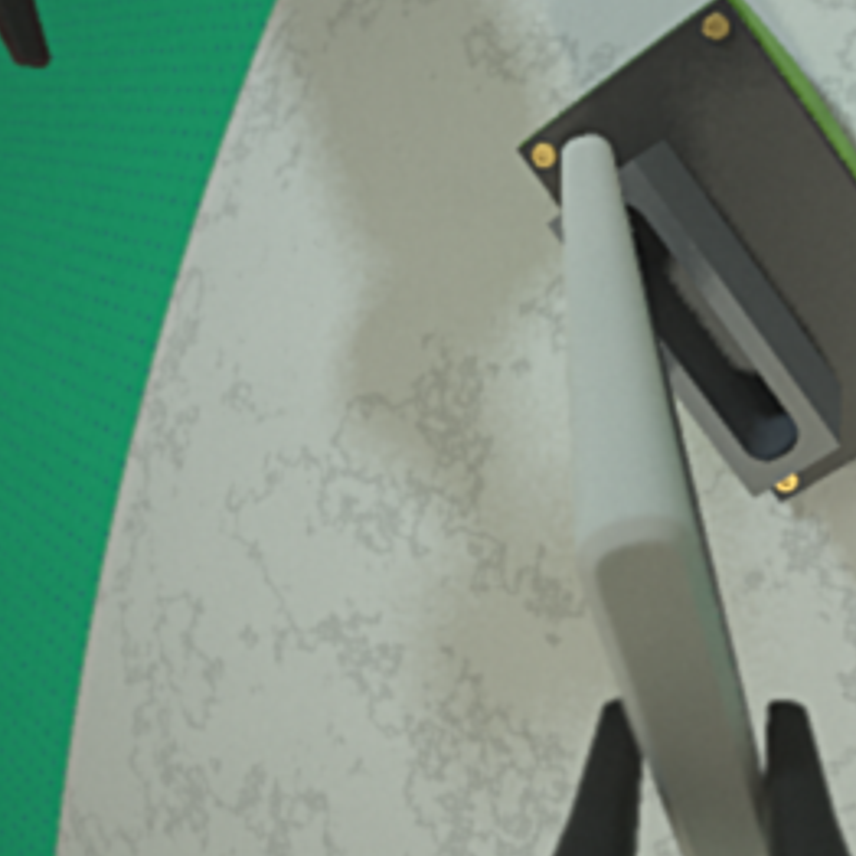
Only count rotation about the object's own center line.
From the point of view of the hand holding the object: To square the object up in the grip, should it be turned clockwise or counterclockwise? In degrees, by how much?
12° clockwise

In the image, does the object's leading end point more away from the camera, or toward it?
Away
